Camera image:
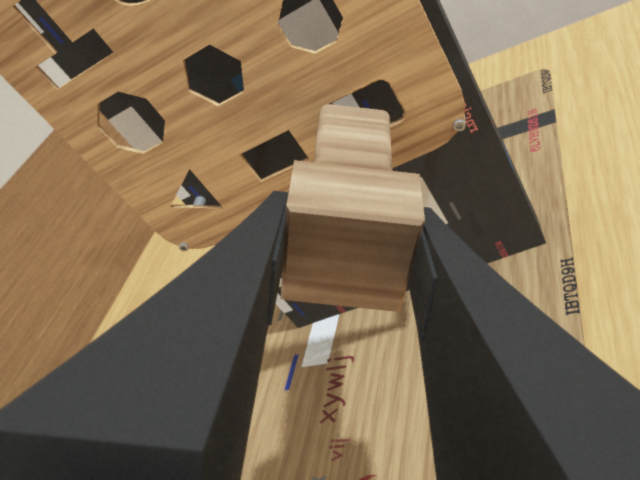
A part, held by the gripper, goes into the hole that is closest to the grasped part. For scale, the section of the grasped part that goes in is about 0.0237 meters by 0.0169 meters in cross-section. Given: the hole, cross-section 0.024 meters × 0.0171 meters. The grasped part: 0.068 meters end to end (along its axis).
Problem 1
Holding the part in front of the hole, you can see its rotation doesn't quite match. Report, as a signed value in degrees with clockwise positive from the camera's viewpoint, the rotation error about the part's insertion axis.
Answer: +36 degrees
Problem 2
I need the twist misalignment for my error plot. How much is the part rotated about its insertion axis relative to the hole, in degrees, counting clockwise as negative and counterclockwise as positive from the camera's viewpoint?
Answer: -36°
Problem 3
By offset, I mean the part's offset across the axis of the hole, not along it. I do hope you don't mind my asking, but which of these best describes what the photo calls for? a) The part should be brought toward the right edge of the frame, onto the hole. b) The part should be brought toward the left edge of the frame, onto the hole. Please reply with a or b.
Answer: a
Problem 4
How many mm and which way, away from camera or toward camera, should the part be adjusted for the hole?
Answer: 4.1 mm toward the camera.
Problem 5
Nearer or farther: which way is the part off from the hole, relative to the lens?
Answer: Farther
